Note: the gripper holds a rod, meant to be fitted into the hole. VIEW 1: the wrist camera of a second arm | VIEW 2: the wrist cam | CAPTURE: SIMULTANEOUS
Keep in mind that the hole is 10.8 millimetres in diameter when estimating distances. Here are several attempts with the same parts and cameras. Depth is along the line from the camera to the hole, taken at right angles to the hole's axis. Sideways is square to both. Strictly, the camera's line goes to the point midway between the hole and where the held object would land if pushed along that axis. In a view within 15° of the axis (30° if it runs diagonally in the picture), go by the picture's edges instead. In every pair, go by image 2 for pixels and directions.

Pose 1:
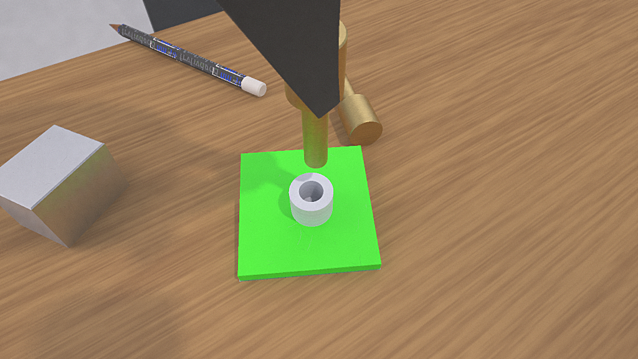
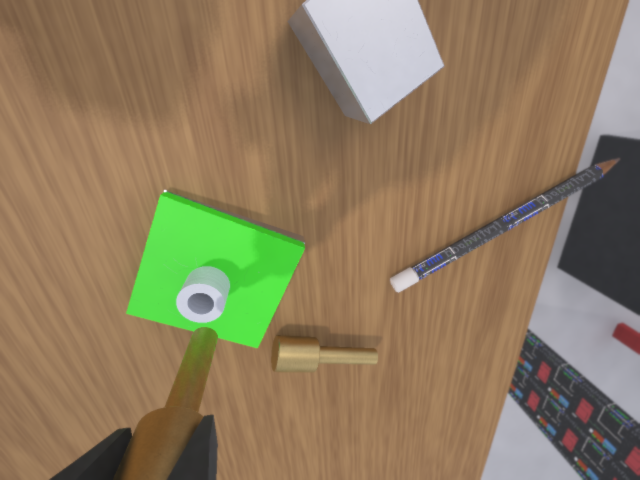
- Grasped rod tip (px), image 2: (204, 337)
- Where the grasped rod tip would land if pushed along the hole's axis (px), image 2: (212, 312)
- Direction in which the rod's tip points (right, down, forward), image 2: [-0.13, -0.40, 0.91]

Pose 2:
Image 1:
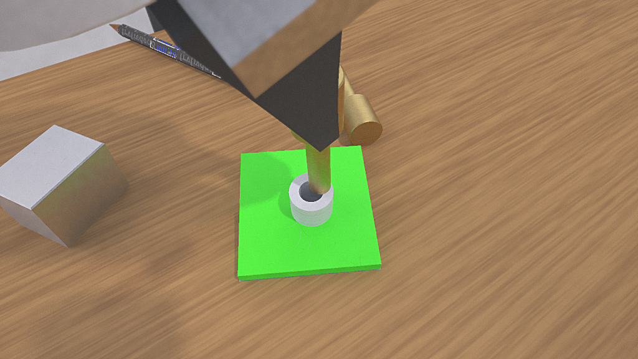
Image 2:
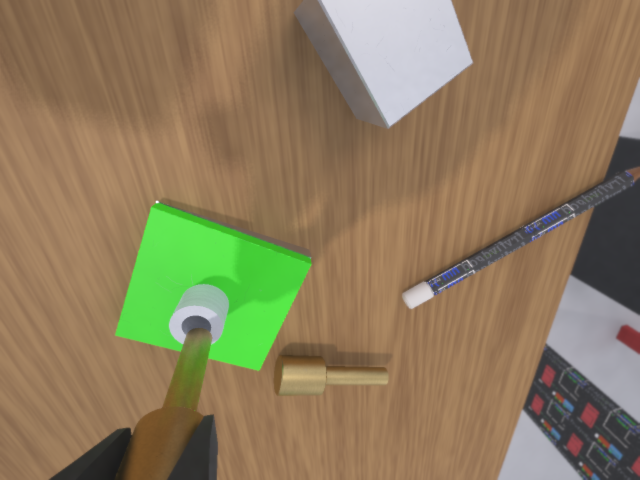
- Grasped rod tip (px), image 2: (199, 338)
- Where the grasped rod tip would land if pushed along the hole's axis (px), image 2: (199, 336)
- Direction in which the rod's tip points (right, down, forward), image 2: [-0.18, -0.39, 0.90]

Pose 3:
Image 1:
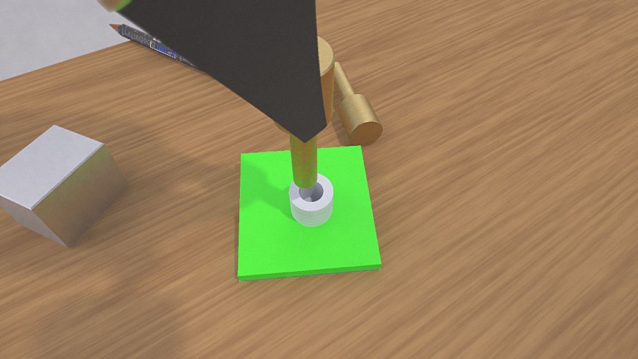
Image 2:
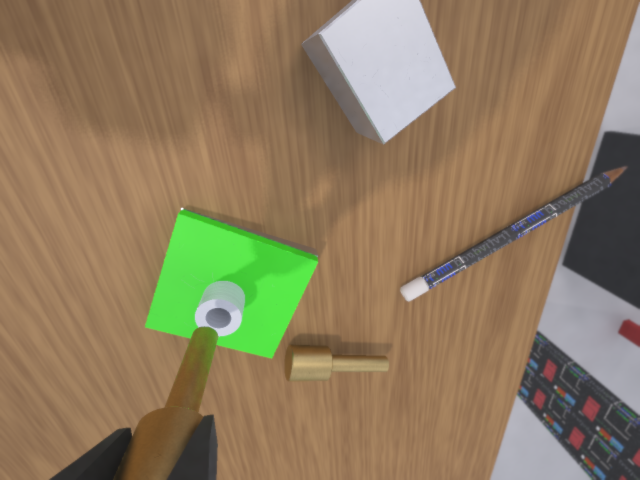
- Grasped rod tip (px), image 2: (205, 336)
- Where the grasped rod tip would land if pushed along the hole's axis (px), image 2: (213, 312)
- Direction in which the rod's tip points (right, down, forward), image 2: [-0.13, -0.41, 0.91]

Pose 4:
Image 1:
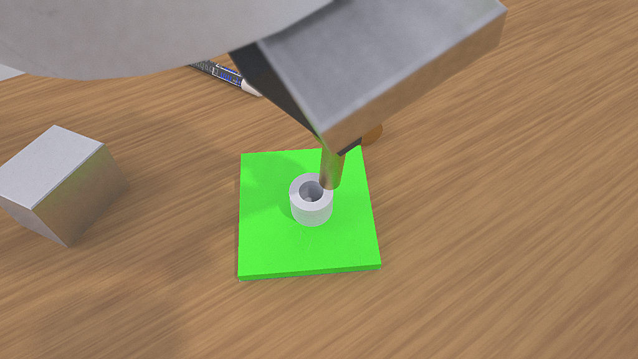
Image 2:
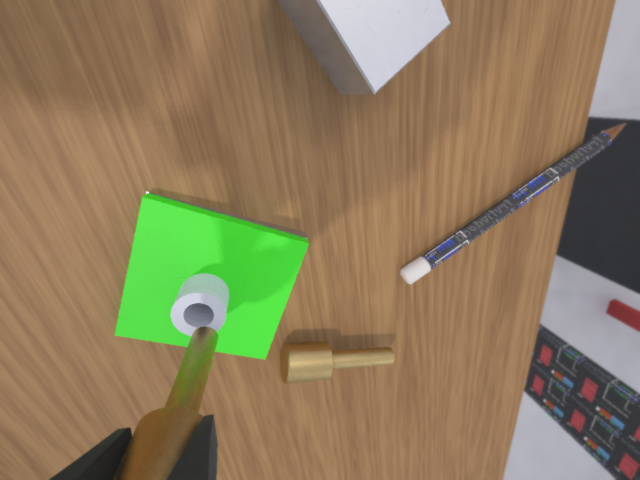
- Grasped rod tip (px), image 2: (205, 336)
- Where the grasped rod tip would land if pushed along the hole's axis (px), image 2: (205, 336)
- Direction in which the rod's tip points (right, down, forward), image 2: [-0.13, -0.40, 0.91]

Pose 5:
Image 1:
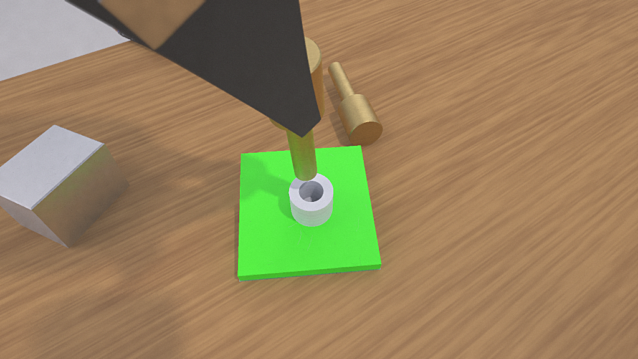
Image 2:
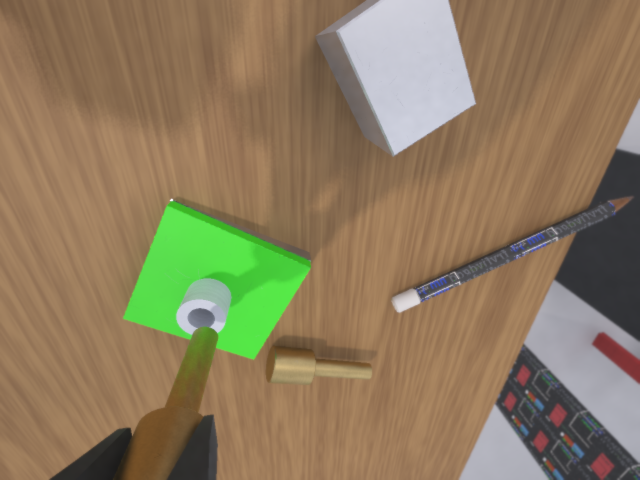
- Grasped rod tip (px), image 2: (205, 336)
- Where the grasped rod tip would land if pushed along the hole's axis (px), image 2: (211, 318)
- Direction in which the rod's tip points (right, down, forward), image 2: [-0.13, -0.40, 0.91]

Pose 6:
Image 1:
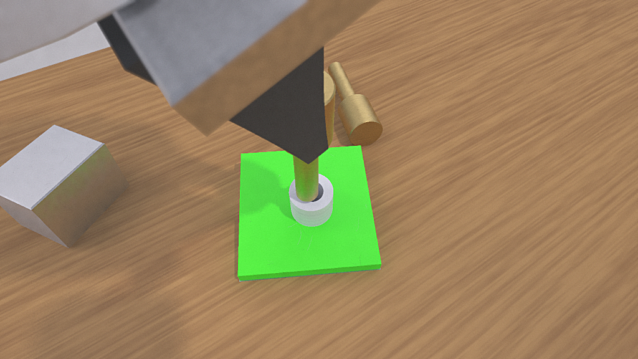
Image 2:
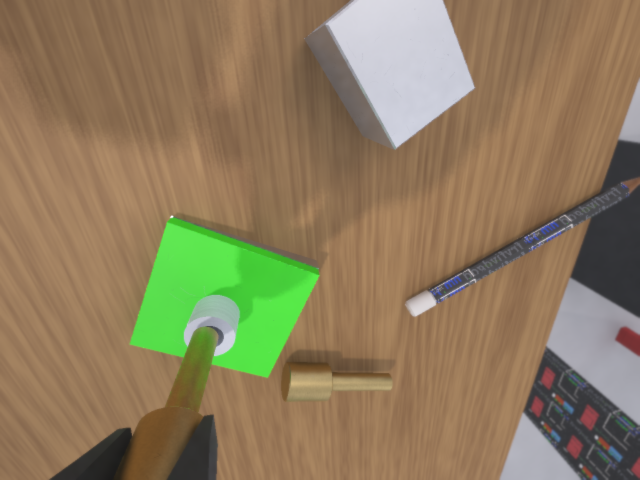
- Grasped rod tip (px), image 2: (205, 336)
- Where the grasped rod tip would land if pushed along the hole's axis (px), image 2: (206, 332)
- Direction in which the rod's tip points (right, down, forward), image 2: [-0.13, -0.40, 0.91]
